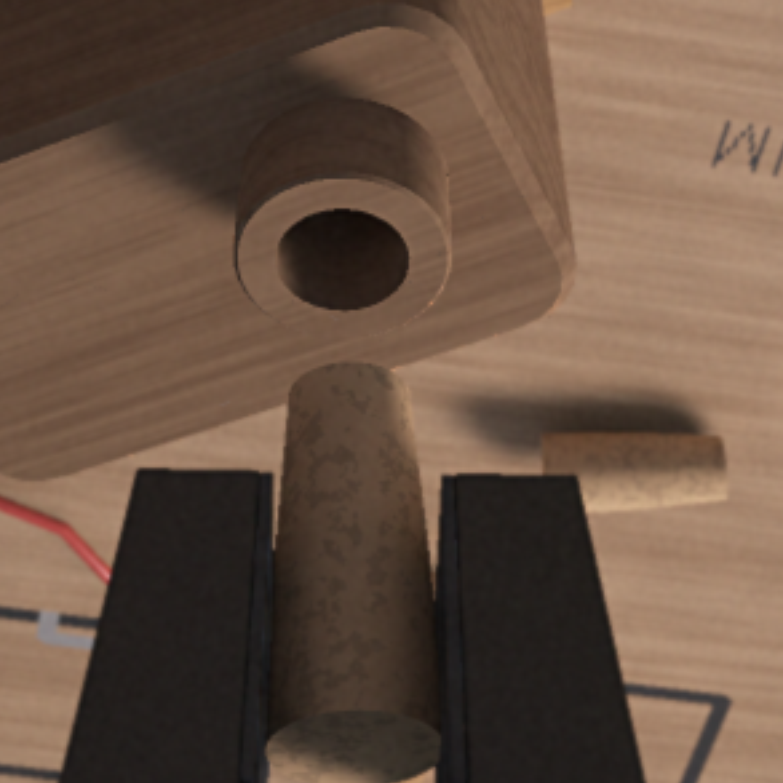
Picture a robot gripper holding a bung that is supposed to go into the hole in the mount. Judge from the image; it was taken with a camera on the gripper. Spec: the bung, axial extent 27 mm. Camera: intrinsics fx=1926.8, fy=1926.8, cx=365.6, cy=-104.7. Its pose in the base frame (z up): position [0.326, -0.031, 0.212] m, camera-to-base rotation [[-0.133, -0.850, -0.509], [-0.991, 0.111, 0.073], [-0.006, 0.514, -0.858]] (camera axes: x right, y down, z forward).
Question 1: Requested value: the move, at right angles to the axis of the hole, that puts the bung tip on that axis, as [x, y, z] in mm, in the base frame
[-8.6, 2.1, 0.0]
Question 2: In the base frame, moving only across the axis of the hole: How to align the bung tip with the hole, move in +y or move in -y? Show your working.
Move right ≈ -0.8 mm, along [-0.15, -0.99, 0.00]
Move away from the camera ≈ 8.9 mm, along [-0.99, 0.15, 0.00]
y: -0.8 × -0.99 + 8.9 × 0.15 = 2.1 mm
Final answer: +y
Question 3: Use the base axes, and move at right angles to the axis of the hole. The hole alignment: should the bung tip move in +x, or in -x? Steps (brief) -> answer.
Move right ≈ -0.8 mm, along [-0.15, -0.99, 0.00]
Move away from the camera ≈ 8.9 mm, along [-0.99, 0.15, 0.00]
x: -0.8 × -0.15 + 8.9 × -0.99 = -8.7 mm
Final answer: -x
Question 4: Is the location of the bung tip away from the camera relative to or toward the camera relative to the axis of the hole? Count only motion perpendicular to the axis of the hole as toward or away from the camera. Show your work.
Tip at [349, 396], hole at [342, 260]
Gap along the axis ≈ 25.4 mm
Pushed straight in, it lands at [352, 184]
Its miss has a component of 76.7 px toward the camera
Scale that way ≈ 8.65 px/mm
Offset = 76.7 / 8.65 = 8.9 mm
Final answer: toward
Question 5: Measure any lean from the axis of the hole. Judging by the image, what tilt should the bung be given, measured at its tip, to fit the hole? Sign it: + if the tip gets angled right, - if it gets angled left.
2°
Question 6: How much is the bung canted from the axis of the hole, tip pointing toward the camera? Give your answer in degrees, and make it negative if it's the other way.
+11
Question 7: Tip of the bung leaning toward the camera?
Yes
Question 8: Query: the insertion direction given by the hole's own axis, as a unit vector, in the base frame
[0.00, 0.00, -1.00]
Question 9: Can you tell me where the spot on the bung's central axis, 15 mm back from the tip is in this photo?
[352, 580]
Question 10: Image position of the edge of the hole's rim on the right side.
[409, 261]
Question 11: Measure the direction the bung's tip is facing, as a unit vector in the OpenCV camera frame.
[-0.02, -0.67, 0.74]
